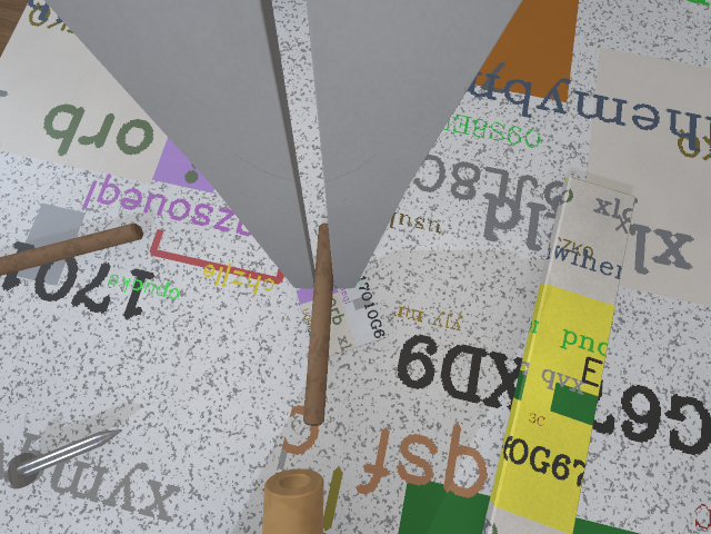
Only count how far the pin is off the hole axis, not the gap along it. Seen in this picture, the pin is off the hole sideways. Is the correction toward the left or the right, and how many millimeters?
Toward the left, 4 mm
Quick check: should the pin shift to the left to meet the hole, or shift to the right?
It should shift to the left.
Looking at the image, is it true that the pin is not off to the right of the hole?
No
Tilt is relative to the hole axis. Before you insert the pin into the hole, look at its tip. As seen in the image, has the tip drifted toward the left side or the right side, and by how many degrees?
The left side, 3 degrees
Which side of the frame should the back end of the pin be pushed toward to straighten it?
Left
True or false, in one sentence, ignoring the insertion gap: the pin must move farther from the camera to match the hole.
False, it must not move farther from the camera.
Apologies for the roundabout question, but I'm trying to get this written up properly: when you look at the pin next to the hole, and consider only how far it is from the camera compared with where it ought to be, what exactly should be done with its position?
Move it closer to the camera
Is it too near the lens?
No
